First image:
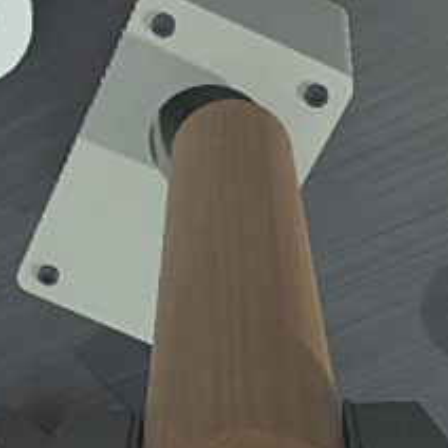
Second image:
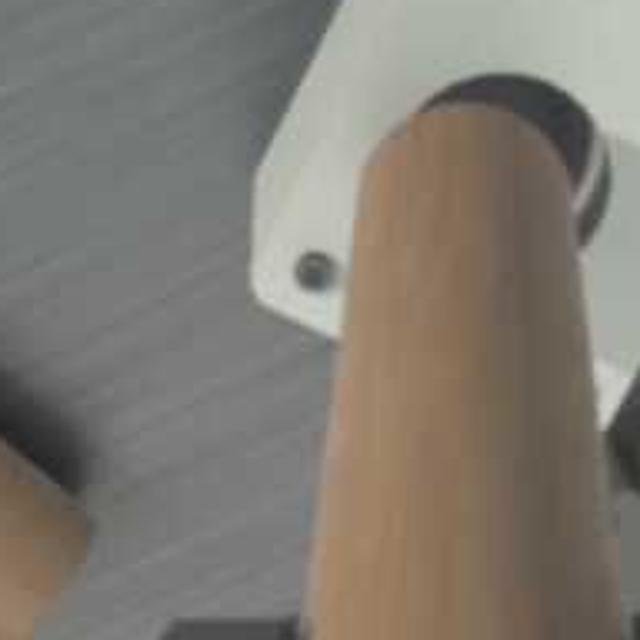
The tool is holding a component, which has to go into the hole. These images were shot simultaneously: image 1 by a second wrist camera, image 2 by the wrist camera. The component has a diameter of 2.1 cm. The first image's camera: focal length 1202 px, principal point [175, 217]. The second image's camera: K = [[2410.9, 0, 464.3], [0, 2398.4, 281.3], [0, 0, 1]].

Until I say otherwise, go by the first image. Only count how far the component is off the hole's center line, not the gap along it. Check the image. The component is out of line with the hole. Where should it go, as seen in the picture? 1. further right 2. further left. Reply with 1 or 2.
2
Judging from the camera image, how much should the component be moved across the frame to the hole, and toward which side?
3.9 mm toward the left
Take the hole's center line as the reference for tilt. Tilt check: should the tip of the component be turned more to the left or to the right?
right
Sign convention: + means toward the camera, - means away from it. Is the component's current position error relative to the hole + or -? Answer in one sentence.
The error is +.
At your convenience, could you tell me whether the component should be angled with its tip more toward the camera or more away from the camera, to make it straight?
Toward
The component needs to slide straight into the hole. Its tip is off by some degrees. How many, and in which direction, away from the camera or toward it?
5 degrees, away from the camera.
